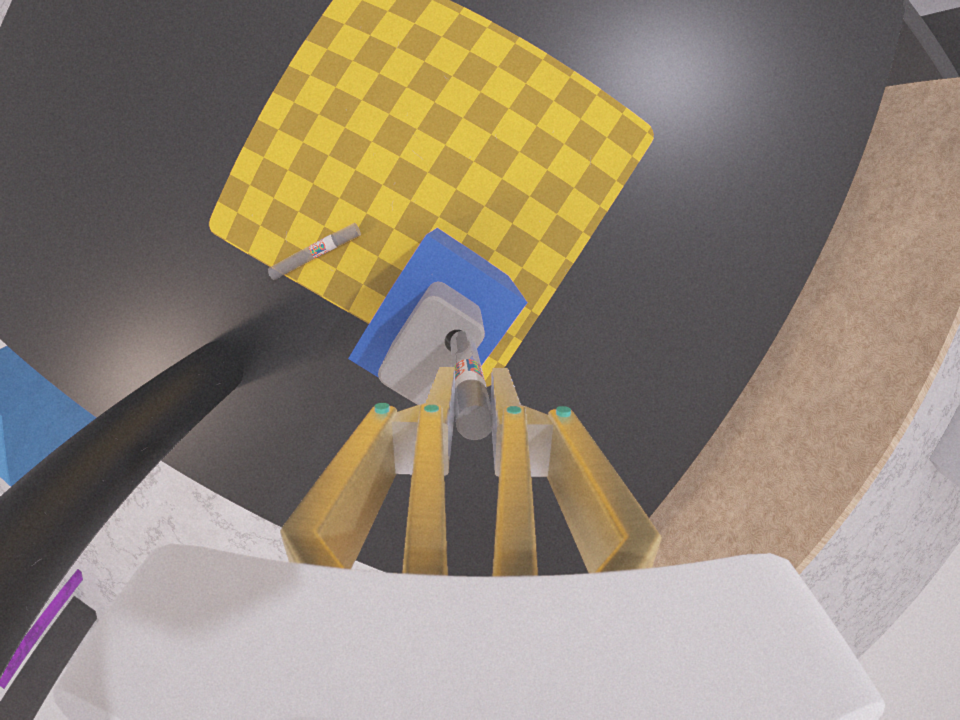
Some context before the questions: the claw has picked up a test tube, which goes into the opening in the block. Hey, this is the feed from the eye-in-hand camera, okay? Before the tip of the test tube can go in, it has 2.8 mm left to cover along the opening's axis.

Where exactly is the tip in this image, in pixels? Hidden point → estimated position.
[462, 342]

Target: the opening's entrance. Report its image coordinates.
[457, 341]

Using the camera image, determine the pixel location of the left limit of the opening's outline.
[444, 341]

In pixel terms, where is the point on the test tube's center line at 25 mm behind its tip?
[464, 356]

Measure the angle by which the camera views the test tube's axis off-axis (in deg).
17

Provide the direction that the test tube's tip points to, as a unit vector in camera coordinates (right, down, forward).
[-0.08, -0.32, 0.94]

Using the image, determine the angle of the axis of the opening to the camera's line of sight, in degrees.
17

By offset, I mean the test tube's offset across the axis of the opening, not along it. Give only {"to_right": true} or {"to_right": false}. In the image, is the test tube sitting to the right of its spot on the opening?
{"to_right": true}

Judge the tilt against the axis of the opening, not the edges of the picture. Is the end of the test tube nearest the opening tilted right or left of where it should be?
left

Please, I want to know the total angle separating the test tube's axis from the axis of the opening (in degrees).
2
